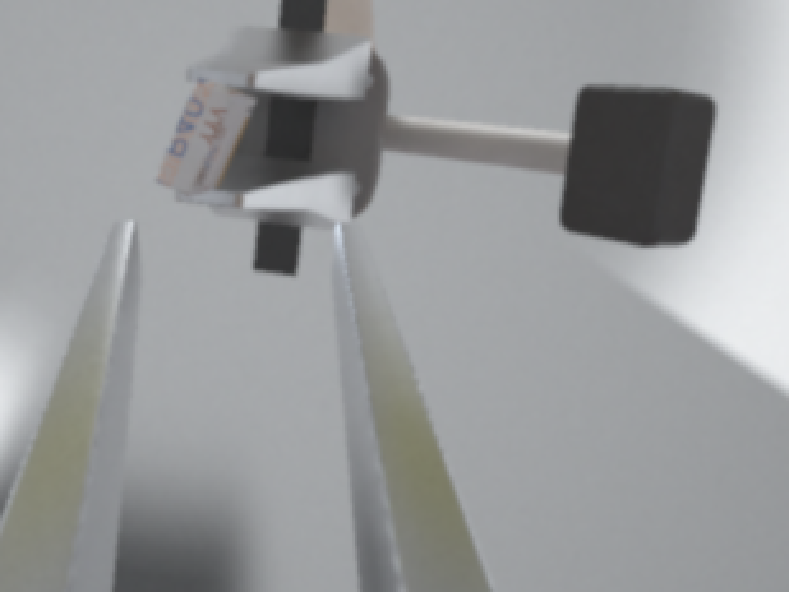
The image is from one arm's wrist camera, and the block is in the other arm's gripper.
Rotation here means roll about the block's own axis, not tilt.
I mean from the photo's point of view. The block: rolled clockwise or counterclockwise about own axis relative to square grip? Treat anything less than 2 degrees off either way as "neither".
Clockwise

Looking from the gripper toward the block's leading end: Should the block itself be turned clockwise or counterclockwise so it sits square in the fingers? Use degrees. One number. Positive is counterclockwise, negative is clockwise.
-18
